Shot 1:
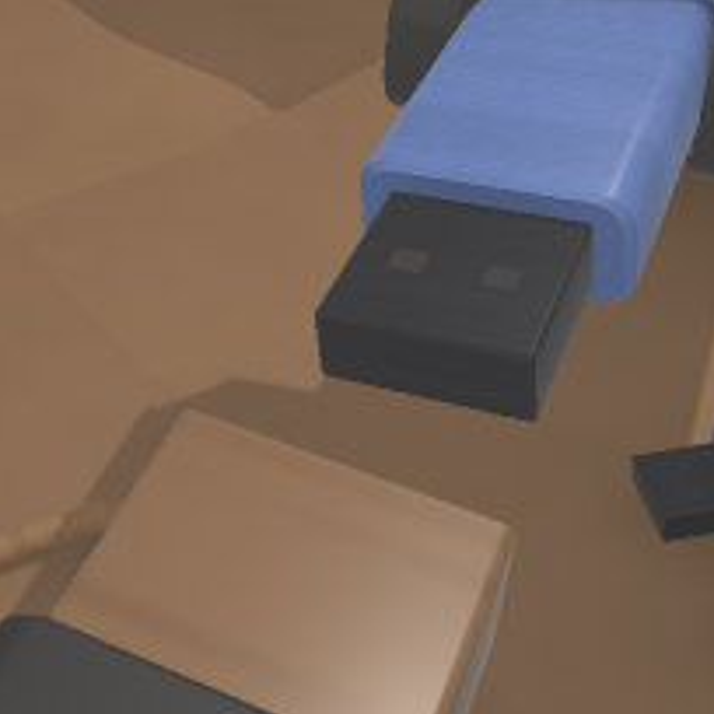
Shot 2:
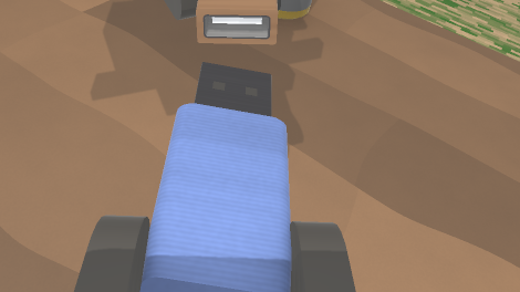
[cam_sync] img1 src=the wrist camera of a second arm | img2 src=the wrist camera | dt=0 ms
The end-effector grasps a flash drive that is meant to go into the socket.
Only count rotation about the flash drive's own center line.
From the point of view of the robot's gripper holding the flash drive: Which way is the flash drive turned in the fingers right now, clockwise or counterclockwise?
clockwise
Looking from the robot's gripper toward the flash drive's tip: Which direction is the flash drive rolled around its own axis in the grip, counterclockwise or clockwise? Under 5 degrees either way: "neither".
clockwise
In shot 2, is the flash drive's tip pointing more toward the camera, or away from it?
away
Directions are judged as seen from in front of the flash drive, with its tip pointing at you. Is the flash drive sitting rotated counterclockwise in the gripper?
yes
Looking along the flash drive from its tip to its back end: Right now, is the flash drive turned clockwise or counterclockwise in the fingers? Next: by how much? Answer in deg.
8 degrees counterclockwise
